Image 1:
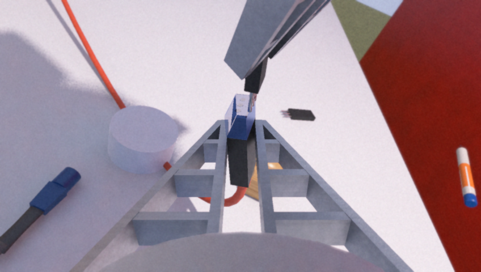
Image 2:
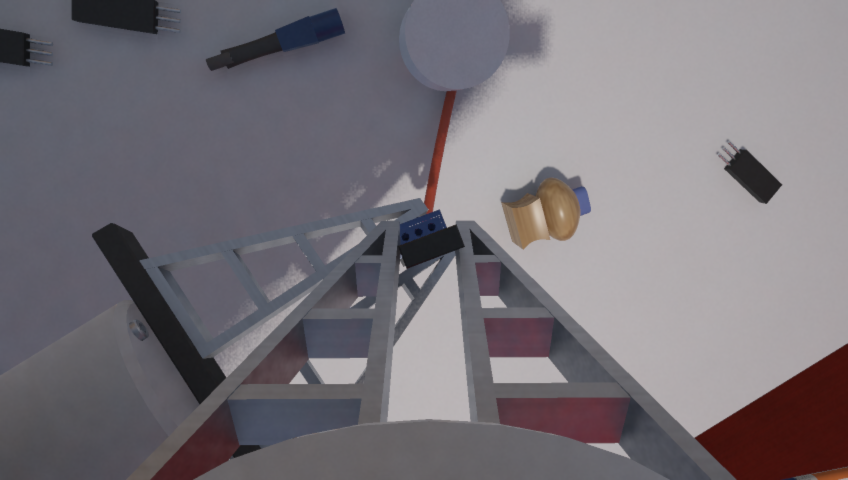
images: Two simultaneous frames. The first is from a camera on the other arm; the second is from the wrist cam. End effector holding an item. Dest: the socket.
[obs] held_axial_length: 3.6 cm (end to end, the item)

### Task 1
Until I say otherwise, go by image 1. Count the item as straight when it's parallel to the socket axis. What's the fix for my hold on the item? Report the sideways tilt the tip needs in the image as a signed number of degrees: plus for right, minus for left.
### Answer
7°
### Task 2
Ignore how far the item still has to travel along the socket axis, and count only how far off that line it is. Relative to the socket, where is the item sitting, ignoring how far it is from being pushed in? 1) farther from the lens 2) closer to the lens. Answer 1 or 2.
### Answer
2
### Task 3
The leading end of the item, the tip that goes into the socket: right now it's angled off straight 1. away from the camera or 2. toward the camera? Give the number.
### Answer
1
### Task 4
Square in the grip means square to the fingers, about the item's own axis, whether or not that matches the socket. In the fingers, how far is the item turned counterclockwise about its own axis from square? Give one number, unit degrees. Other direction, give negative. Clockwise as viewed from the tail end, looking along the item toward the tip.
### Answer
20
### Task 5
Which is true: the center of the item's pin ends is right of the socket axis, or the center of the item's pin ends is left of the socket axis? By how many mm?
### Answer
Right, 4 mm
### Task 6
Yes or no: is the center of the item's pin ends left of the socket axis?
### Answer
No
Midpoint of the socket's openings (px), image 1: [240, 104]
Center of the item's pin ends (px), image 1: [251, 105]
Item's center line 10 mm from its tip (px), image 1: [255, 79]
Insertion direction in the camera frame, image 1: [0.04, 0.78, 0.62]
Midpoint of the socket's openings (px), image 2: [418, 232]
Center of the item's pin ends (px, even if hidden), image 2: [424, 246]
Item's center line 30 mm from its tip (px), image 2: [430, 246]
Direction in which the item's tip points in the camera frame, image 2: [-0.04, 0.02, 1.00]
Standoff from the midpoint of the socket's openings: 0 mm
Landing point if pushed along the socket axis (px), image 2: [424, 247]
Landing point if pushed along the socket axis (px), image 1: [252, 106]
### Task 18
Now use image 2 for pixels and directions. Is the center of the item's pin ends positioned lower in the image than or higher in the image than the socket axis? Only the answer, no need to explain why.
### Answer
Lower
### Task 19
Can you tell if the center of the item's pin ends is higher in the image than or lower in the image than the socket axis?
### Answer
Lower
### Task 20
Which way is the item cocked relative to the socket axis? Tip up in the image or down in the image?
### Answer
Up
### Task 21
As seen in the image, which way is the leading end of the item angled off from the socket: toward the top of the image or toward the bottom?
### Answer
top
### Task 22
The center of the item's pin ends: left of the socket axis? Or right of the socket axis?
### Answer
Right
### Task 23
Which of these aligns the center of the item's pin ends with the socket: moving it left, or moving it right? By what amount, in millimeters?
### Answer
Left, 1 mm
